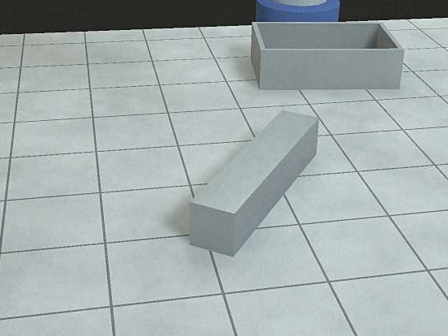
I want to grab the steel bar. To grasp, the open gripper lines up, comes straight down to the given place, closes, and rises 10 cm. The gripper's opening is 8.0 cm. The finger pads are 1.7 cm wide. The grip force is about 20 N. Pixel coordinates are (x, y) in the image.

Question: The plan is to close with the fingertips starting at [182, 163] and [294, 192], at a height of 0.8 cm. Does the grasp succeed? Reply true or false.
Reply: true
